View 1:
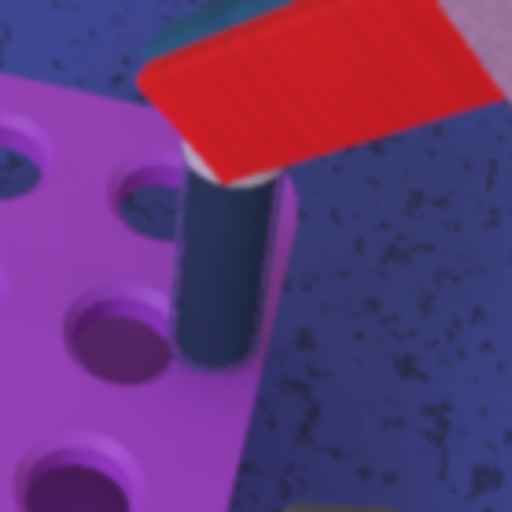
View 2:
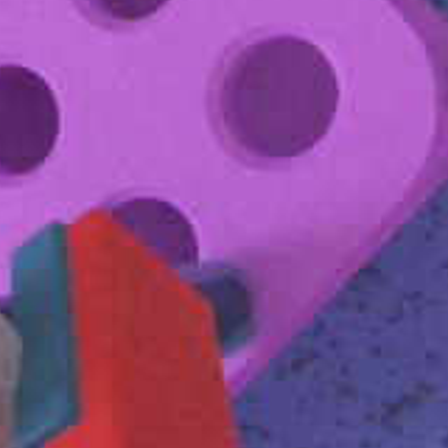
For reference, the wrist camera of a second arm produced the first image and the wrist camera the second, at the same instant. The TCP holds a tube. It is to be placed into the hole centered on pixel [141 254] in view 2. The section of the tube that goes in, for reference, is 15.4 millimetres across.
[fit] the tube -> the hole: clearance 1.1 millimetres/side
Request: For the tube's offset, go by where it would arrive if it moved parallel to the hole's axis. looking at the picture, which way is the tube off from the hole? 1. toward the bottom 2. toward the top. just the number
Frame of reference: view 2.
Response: 1
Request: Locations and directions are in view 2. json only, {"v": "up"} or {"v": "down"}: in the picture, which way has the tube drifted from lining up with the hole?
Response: {"v": "down"}
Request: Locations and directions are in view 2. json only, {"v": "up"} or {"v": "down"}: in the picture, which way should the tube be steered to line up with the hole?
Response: {"v": "up"}
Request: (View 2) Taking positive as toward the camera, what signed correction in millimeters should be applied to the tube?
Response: -7.6 mm
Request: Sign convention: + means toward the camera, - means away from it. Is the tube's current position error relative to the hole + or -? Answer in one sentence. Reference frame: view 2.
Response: The error is +.
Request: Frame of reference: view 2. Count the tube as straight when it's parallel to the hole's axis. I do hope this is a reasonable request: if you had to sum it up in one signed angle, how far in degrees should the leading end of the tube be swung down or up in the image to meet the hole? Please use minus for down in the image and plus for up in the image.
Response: +4.2°
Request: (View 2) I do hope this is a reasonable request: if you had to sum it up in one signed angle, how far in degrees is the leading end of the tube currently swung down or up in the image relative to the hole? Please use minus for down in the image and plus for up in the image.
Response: -4.2°
